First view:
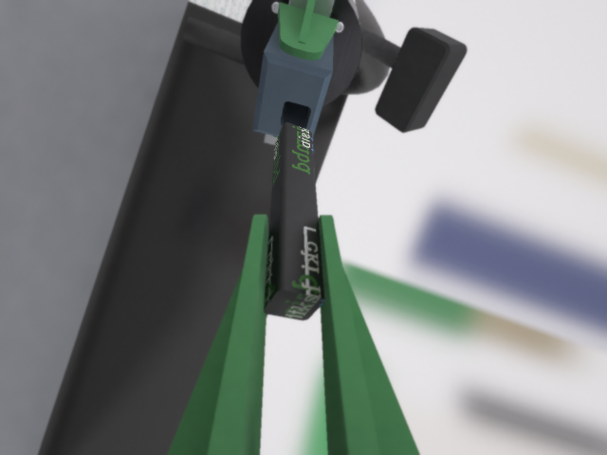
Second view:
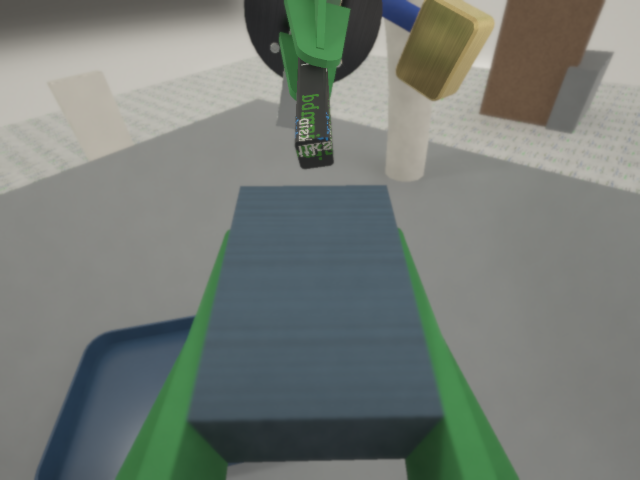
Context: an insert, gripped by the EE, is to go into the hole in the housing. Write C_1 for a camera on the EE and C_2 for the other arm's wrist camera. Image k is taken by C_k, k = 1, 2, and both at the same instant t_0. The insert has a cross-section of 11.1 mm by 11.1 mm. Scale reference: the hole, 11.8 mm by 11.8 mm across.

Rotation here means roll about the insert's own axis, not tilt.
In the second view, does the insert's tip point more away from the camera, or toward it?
toward
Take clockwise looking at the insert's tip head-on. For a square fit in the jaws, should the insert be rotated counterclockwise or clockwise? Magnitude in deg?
22° clockwise
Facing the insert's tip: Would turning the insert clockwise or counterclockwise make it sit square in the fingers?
clockwise
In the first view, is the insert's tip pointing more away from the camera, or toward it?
away
